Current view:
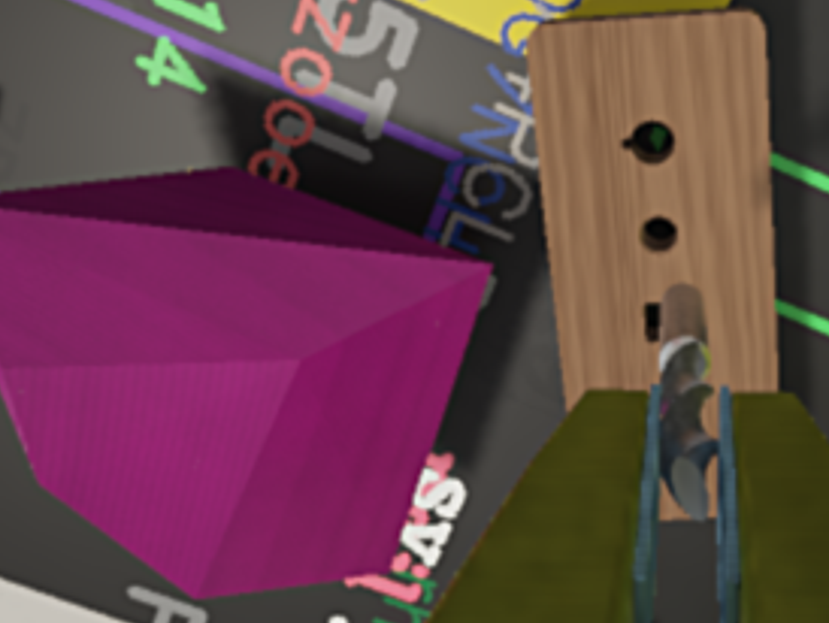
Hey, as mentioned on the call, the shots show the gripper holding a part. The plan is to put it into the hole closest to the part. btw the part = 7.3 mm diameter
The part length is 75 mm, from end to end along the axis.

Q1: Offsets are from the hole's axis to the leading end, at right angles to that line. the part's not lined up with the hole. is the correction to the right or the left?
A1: to the left

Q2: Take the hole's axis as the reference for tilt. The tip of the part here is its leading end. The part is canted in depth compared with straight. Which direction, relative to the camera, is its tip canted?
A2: Away from the camera

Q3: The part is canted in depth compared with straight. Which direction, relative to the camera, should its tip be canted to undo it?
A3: Toward the camera

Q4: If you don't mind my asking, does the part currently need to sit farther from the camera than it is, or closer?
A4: farther
